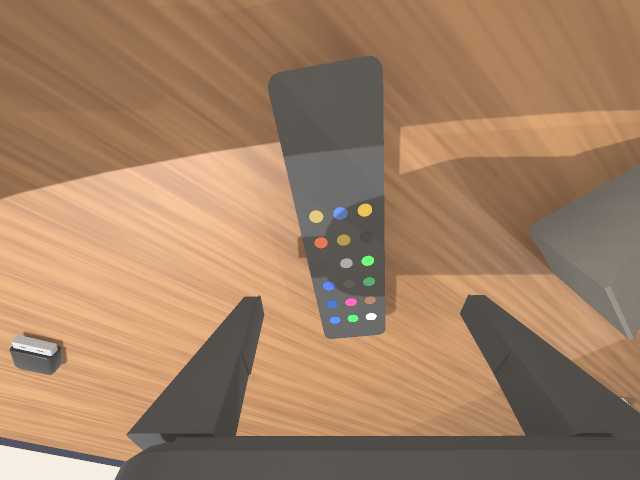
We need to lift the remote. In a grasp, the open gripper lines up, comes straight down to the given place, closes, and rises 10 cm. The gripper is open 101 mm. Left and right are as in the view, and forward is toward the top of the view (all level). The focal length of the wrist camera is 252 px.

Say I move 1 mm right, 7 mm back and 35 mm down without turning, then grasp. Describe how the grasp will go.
It's held firmly, and lifts cleanly.

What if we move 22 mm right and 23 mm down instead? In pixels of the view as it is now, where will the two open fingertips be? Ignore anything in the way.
[308, 273] and [482, 272]

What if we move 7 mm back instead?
[264, 313] and [459, 312]

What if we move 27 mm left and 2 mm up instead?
[207, 307] and [409, 306]

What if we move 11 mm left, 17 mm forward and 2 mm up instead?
[234, 284] and [454, 282]

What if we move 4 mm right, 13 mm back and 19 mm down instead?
[277, 295] and [448, 294]
